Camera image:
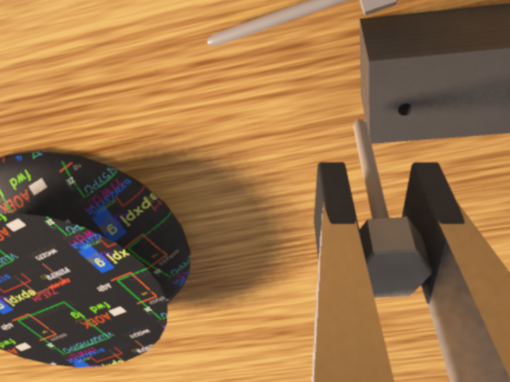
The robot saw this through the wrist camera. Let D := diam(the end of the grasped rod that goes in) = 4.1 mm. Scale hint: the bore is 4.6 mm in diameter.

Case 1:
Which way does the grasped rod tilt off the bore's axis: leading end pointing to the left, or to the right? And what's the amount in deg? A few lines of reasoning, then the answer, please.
Leading end at (359, 121)
50 mm back along its center line: (384, 236)
If it were straight, that would be at (377, 236)
The difference has a component of 6.7 px to the right
At about 4.32 px/mm, that's 6.7 / 4.32 = 1.6 mm
Its tail end leans asin(1.6 / 50) = 2° that way, so its leading end points to the left
Answer: left, 2°
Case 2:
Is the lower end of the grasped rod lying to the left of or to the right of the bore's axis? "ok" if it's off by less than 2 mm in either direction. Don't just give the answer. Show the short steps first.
Leading end at (359, 121), bore at (405, 109)
Gap along the axis ≈ 6.3 mm
Pushed straight in, it lands at (357, 110)
Its miss has a component of 46.7 px to the left
Scale that way ≈ 3.28 px/mm
Offset = 46.7 / 3.28 = 14.2 mm
Answer: left
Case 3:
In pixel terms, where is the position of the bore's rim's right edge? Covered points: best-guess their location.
(412, 107)
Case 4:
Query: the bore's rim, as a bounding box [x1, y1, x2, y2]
[397, 103, 412, 115]
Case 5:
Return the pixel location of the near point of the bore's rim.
(404, 103)
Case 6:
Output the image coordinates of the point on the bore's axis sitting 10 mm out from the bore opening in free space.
(410, 127)
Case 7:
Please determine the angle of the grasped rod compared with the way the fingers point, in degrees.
3°
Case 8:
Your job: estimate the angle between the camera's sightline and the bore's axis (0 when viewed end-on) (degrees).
33°
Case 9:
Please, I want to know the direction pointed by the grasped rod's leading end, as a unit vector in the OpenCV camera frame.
[0.02, -0.64, 0.77]
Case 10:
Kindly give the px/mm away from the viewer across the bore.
2.7
